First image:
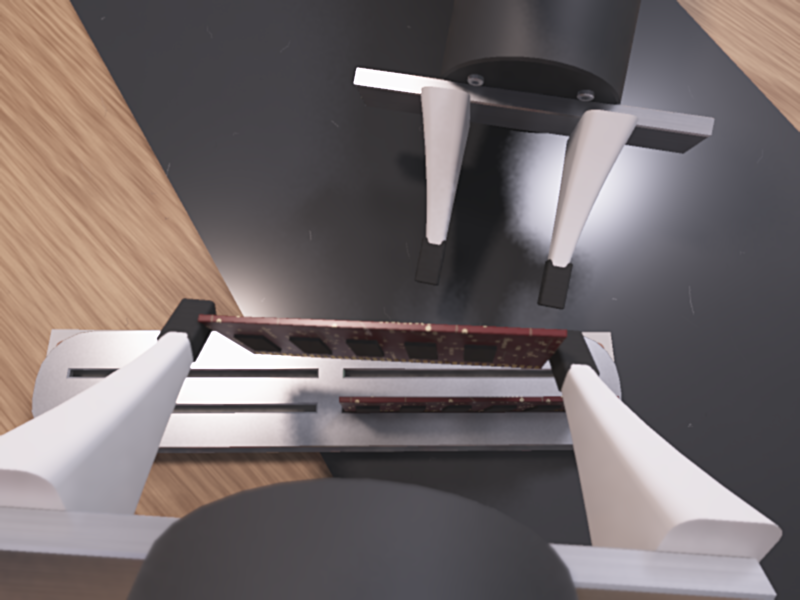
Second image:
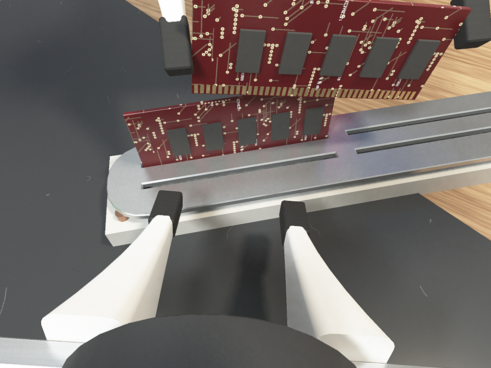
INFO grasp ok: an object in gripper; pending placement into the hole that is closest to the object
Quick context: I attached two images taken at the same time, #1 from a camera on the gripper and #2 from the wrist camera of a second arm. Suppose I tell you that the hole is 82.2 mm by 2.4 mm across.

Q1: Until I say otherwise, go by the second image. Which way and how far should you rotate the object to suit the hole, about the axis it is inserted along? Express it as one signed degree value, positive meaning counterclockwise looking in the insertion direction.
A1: +4°
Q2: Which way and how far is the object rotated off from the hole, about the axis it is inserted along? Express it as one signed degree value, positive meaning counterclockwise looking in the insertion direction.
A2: -4°
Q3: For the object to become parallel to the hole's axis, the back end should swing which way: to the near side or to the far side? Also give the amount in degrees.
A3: 0°
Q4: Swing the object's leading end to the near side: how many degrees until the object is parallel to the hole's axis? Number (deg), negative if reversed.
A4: 0
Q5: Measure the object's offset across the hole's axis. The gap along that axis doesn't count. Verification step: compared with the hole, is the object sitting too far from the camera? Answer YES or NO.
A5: YES
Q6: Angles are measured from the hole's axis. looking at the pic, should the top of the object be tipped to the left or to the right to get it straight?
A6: left
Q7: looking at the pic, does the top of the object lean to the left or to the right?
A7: right
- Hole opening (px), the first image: (463, 373)
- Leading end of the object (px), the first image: (393, 359)
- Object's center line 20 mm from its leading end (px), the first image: (383, 341)
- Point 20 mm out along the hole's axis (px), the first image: (473, 363)
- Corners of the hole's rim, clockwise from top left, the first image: (347, 369), (575, 369), (576, 376), (347, 376)
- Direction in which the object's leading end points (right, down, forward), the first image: [0.10, 0.33, 0.94]
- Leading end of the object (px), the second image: (308, 95)
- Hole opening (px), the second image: (241, 169)
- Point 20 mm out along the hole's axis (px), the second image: (239, 135)
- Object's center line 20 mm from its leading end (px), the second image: (324, 44)
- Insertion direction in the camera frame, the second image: [0.04, 0.61, 0.79]
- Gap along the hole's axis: 33.3 mm
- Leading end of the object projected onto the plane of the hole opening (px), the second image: (300, 158)
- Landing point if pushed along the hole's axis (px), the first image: (389, 376)
